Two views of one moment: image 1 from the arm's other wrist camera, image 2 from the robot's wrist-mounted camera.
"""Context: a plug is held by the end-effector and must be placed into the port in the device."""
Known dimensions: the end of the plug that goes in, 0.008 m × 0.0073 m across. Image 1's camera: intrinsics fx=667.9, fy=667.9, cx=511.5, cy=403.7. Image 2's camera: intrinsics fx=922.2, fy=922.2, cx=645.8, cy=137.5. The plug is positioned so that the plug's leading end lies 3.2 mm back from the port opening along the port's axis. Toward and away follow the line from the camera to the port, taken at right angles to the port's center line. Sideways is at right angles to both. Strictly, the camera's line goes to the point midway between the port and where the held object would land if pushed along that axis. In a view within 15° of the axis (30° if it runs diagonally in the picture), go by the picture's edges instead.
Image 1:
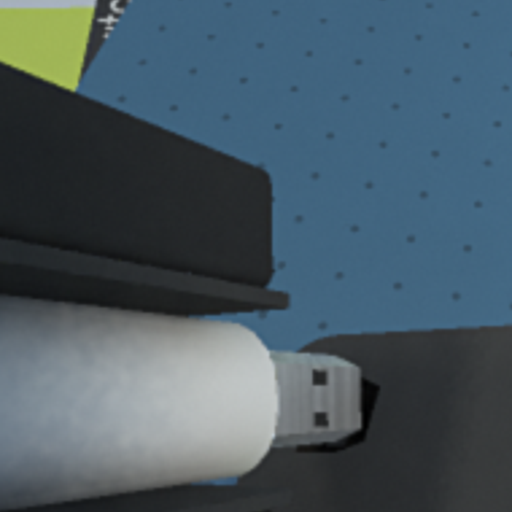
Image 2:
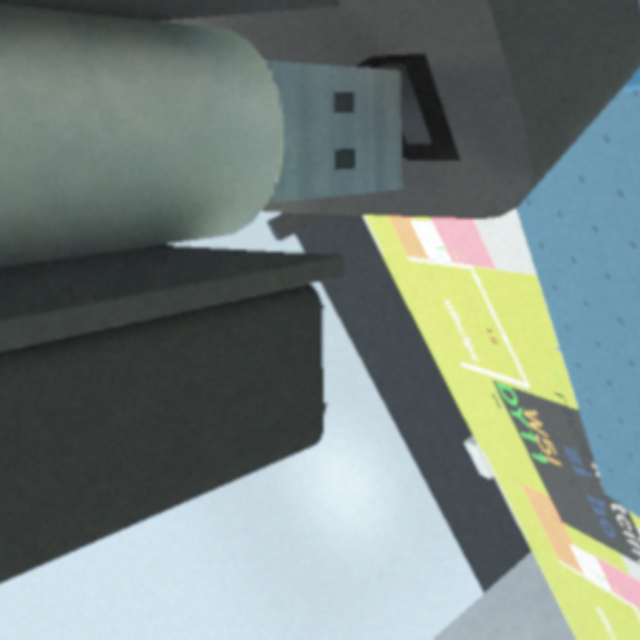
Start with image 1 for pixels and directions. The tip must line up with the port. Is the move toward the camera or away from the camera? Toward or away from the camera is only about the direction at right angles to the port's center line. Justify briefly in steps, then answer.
Image 1: tip at x=329, y=398, port at x=339, y=413
Image 2: tip at x=361, y=130, port at x=399, y=109
Let g be the gap along the axis, d the offset away from image 1's camera, and s the offset downward in image 1
s ≈ -0.5 mm
In image 1 it looks 1.6 mm out along the axis: 0.7 g + 0.71 d = 1.6
In image 2 it looks 2.9 mm out along the axis: 0.72 g - 0.37 d - 0.59 s = 2.9
Solving: g = 3.2 mm, d = -0.9 mm
Answer: away
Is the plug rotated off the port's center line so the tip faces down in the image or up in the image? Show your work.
Tip at x=329, y=398
20 mm back along its center line: x=133, y=401
If it were straight, that would be at x=162, y=267
The difference has a component of 122.7 px down in the image
At about 15.13 px/mm, that's 122.7 / 15.13 = 8.1 mm
Its tail end leans asin(8.1 / 20) = 24° that way, so its tip points up in the image
Answer: up
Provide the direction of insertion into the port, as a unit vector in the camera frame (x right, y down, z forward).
[0.36, 0.45, 0.82]
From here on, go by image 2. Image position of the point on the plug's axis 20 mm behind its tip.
x=84, y=134
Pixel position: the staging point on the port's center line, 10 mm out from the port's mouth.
x=308, y=181
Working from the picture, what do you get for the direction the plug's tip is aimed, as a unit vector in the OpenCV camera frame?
[0.40, -0.02, 0.91]
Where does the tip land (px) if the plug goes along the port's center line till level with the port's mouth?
x=387, y=110
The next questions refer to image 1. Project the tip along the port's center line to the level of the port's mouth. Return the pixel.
x=348, y=413
